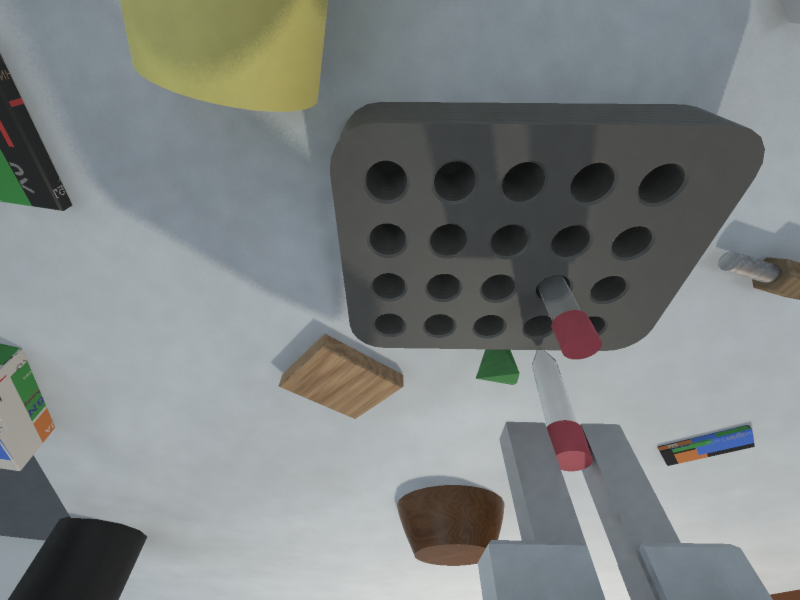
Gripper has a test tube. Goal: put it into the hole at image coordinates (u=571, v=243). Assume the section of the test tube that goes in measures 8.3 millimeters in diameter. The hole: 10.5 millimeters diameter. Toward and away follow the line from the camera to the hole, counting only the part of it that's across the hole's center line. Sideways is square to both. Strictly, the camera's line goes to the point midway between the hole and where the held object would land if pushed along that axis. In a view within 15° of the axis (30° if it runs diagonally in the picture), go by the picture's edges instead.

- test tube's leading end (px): (539,349)
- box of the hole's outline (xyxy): [552, 226, 590, 258]
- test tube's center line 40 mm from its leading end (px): (570,454)
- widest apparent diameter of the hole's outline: 41 px
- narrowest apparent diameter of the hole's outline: 28 px
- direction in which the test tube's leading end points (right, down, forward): [0.11, -0.58, 0.81]
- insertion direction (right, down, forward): [0.01, -0.65, 0.76]
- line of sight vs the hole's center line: 40.1°
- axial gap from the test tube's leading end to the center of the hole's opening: 1 mm
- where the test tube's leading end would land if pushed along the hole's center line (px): (539,346)
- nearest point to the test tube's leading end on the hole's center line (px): (572,245)
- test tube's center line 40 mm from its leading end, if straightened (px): (581,462)

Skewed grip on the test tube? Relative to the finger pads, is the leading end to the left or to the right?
right

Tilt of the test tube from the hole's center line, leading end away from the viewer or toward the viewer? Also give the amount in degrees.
away, 7.5°

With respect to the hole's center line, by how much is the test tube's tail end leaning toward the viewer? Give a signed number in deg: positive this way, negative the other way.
7.5

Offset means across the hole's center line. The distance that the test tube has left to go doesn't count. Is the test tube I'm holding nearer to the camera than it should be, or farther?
It's farther than it should be.

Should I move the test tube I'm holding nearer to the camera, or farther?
I should move it nearer.
